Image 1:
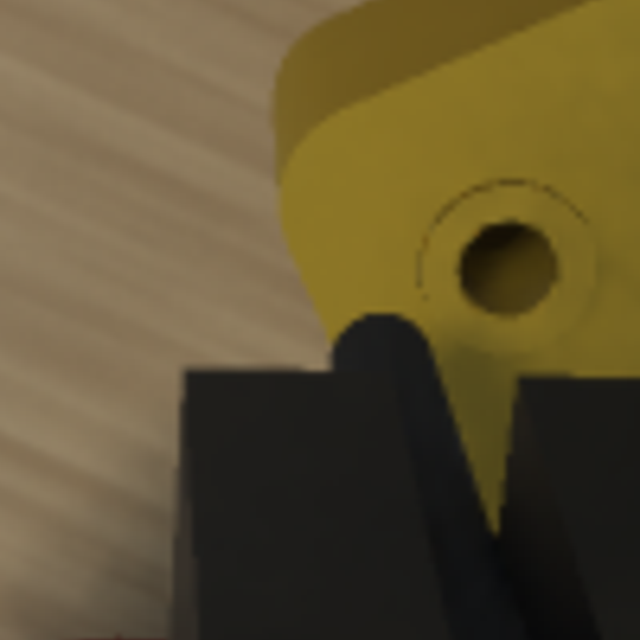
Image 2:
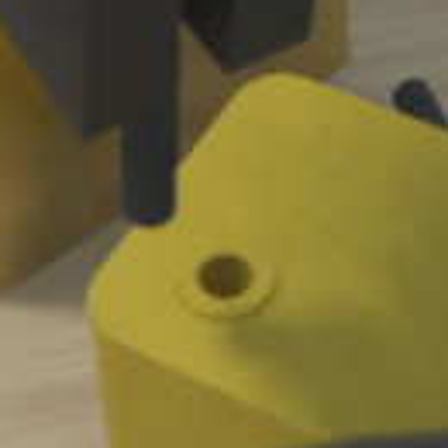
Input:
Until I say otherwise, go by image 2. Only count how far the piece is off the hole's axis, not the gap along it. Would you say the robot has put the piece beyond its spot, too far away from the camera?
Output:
No

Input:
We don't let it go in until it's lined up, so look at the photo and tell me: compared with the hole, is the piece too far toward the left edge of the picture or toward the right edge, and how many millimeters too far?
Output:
Toward the left edge, 6.3 mm

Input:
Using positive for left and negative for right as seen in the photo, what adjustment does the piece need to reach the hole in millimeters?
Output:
-6.3 mm

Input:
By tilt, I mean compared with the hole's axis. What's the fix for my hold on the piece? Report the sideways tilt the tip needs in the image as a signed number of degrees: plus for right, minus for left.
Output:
4°

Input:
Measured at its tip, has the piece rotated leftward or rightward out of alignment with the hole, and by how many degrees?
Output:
Leftward, 4°
